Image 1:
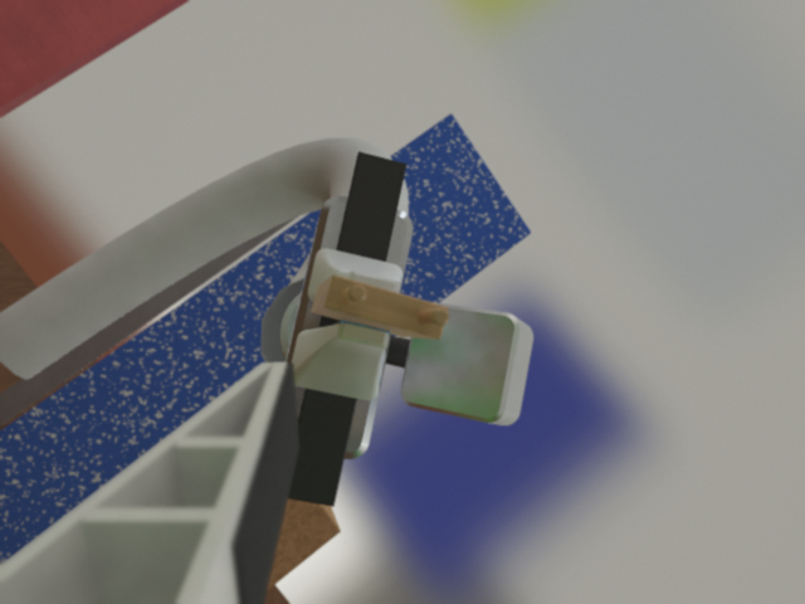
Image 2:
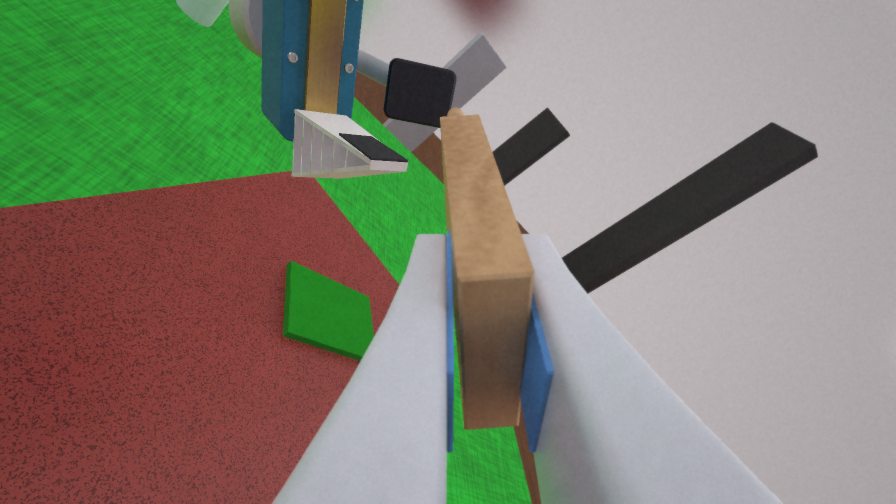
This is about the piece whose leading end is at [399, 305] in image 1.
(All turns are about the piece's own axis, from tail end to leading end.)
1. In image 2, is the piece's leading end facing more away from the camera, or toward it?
Away
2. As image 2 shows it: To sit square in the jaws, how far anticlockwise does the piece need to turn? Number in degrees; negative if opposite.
-3
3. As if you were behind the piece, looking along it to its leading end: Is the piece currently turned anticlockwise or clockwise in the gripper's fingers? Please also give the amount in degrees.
Anticlockwise, 3°
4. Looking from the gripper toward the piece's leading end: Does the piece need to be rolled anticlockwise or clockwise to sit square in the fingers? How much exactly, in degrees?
Clockwise, 3°
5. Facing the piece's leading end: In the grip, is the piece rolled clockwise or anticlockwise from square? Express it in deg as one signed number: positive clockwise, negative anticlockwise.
3
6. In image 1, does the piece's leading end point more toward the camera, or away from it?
Toward
